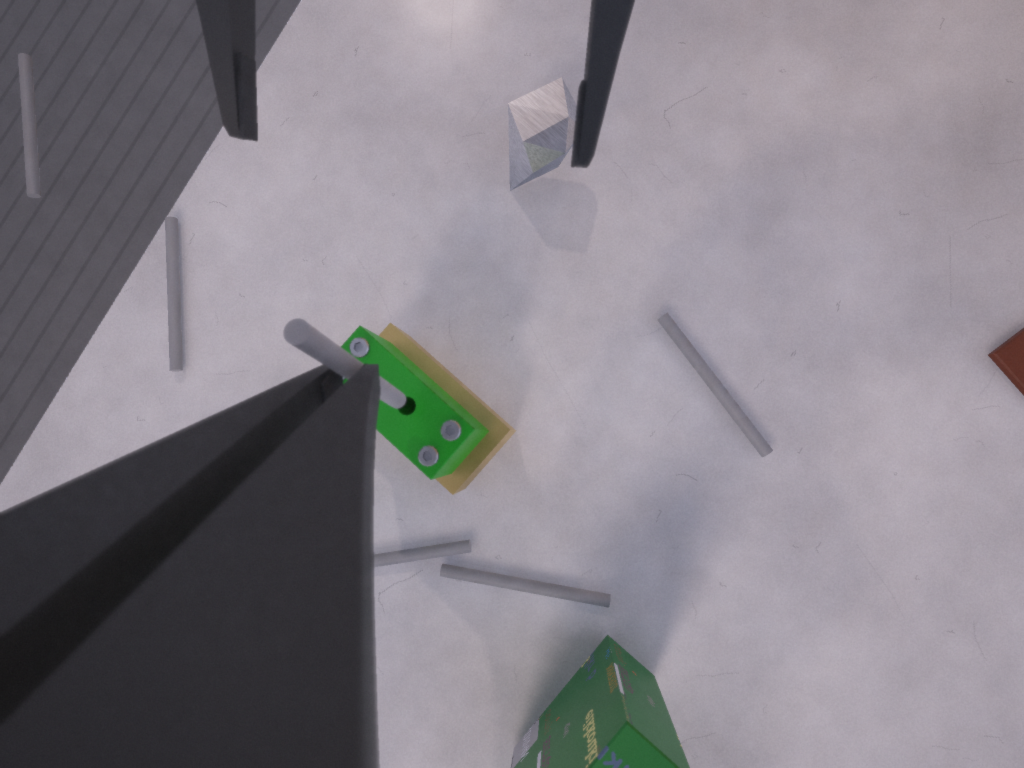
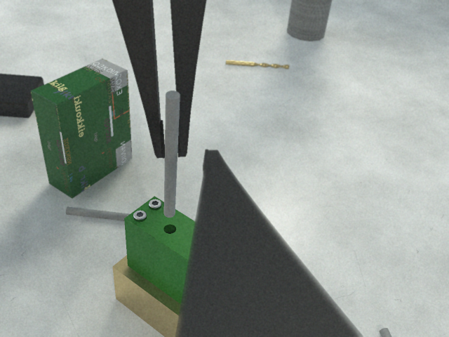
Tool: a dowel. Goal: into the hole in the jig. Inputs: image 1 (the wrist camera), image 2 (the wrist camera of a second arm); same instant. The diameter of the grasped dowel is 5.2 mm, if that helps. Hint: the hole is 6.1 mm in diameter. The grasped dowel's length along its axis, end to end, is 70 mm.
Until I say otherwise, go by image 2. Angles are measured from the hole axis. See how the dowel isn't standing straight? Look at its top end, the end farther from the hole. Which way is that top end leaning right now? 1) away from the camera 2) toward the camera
2

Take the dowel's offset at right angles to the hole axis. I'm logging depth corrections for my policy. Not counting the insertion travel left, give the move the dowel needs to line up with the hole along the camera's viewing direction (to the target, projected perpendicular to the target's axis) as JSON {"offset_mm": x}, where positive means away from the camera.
{"offset_mm": 1.2}

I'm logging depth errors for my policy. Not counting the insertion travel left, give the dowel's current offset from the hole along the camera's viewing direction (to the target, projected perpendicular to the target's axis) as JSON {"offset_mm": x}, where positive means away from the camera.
{"offset_mm": -1.2}

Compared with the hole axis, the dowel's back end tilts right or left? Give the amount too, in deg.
1° right

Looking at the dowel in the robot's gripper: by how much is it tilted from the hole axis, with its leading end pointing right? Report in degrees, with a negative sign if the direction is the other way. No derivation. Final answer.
-1

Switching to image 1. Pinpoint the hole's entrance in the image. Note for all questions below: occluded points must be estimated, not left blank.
[406, 405]

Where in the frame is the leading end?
[397, 399]

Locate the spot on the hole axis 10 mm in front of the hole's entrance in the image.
[398, 404]

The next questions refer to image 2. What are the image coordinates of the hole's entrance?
[169, 229]

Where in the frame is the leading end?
[169, 213]

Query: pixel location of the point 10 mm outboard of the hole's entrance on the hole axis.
[170, 214]

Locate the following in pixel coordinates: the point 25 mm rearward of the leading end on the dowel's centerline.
[170, 177]

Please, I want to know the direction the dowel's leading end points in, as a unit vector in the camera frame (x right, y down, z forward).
[-0.10, 0.68, 0.72]

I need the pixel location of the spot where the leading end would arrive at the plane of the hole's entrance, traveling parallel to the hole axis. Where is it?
[169, 230]

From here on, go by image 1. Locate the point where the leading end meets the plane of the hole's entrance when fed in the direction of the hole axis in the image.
[407, 402]
